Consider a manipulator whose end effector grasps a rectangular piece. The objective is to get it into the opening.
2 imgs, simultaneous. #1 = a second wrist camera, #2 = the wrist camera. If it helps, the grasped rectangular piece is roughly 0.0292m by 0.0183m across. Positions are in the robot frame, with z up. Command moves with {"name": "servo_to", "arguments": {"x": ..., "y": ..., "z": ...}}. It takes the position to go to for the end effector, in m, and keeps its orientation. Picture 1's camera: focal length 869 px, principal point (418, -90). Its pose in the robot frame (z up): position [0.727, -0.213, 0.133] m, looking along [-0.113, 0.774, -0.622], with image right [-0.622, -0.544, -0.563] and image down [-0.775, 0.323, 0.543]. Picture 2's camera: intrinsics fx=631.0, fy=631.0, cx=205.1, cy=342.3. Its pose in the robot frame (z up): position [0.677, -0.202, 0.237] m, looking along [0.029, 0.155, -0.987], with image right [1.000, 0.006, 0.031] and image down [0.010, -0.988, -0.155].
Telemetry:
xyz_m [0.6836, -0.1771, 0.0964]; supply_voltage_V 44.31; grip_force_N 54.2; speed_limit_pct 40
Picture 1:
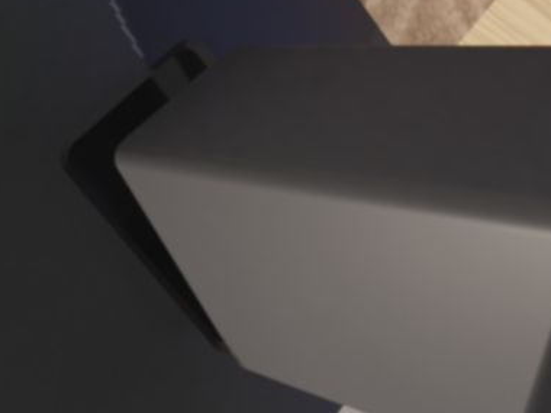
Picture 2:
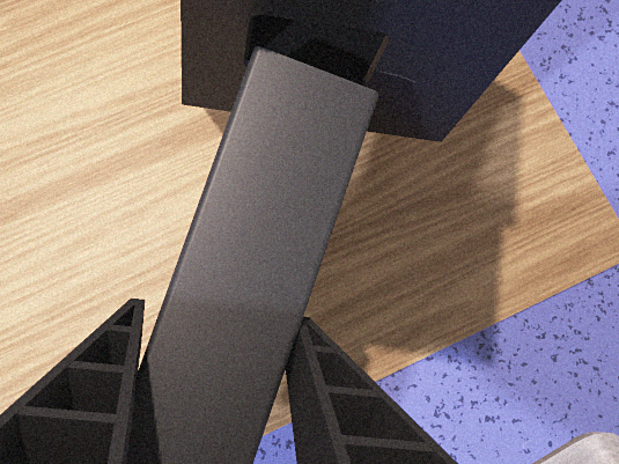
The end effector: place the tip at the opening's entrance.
{"name": "servo_to", "arguments": {"x": 0.6849, "y": -0.1672, "z": 0.0951}}
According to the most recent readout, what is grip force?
54.2 N
